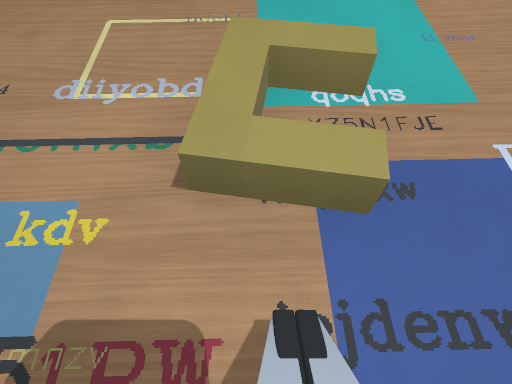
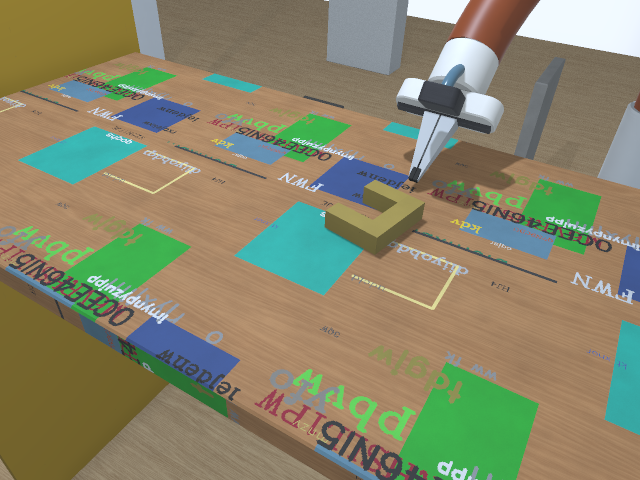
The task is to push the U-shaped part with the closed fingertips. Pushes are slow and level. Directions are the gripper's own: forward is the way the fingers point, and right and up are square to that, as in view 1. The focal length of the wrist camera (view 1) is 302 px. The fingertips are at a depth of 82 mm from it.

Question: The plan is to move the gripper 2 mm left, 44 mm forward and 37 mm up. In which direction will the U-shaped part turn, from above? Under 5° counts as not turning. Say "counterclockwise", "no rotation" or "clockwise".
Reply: no rotation

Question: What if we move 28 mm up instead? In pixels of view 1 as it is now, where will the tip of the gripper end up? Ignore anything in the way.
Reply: (297, 225)

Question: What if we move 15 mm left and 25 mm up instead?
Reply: (238, 237)
